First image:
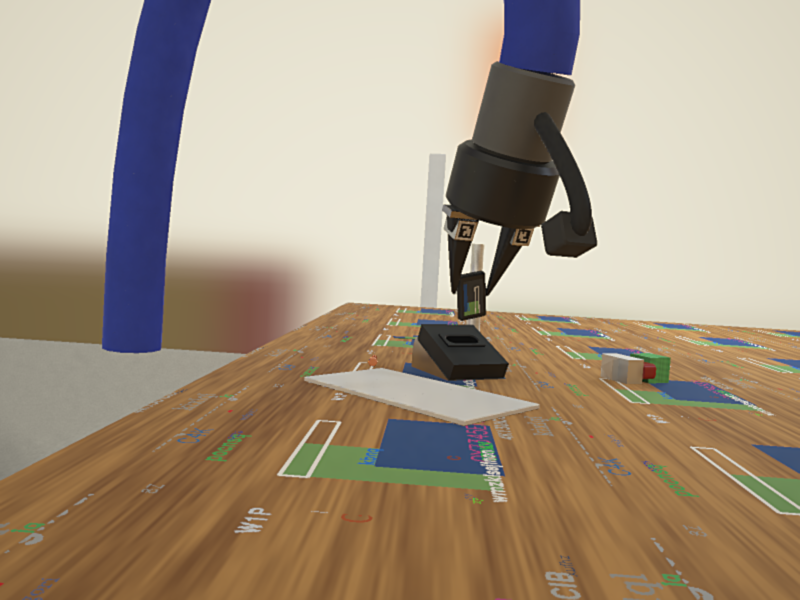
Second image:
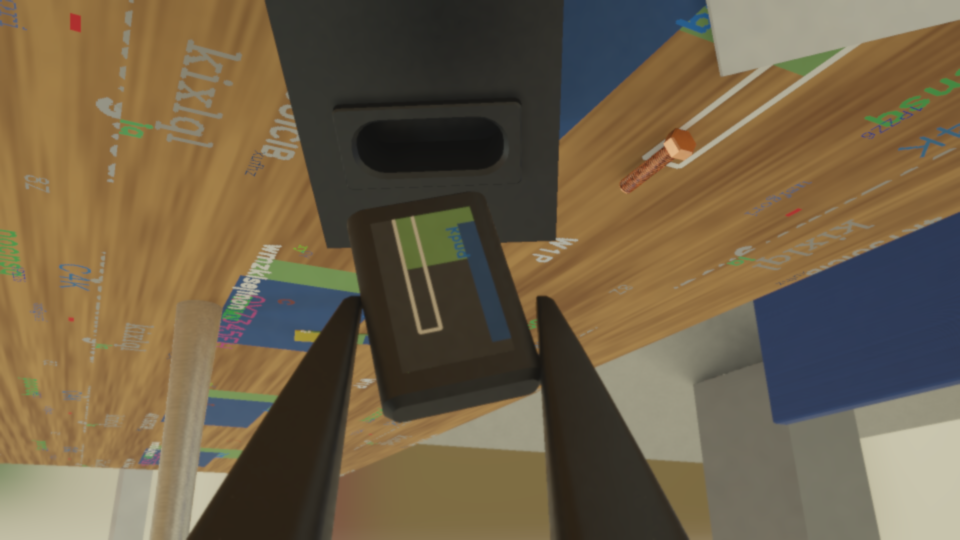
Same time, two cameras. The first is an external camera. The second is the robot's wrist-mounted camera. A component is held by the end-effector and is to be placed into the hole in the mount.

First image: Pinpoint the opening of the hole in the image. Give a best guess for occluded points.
(462, 338)
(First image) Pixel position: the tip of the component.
(472, 317)
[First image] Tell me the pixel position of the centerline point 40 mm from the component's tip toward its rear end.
(470, 274)
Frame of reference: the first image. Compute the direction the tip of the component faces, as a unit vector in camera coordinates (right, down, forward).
[0.06, 0.93, 0.36]
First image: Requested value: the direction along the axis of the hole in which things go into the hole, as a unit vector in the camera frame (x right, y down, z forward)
[-0.23, 0.88, 0.42]
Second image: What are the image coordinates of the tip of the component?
(416, 210)
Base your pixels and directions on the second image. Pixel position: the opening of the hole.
(430, 148)
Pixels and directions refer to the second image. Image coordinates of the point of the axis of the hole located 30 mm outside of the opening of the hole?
(422, 242)
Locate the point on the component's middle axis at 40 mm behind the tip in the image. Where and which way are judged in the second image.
(464, 394)
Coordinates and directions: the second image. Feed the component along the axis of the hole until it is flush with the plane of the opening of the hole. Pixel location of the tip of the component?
(422, 139)
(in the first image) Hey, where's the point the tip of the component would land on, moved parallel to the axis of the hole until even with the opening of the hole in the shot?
(464, 340)
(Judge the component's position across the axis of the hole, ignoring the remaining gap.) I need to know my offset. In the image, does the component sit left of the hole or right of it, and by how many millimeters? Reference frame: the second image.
Left of it, 2 mm
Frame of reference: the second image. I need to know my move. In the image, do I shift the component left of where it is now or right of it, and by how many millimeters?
Right of it, 2 mm
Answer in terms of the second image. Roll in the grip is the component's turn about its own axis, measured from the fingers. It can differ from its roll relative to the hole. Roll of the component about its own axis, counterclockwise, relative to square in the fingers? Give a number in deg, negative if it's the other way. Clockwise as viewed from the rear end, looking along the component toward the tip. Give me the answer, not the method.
-1.2
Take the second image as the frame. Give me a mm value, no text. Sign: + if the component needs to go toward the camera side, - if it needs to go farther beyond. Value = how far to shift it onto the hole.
-2
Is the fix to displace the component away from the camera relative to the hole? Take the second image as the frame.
Yes
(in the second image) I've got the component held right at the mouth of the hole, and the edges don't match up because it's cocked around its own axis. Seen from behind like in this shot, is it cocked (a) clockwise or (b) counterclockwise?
a
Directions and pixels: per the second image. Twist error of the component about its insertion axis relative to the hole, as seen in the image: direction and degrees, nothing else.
clockwise 2.6°
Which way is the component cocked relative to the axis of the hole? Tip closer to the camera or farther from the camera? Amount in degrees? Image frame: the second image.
closer, 8.1°
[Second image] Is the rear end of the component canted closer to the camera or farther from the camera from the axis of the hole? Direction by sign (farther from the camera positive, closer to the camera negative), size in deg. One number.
8.1
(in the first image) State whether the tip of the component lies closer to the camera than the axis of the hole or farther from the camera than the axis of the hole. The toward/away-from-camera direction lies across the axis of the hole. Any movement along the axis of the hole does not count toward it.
closer
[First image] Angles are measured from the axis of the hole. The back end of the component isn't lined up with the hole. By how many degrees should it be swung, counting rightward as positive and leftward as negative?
+17.2°
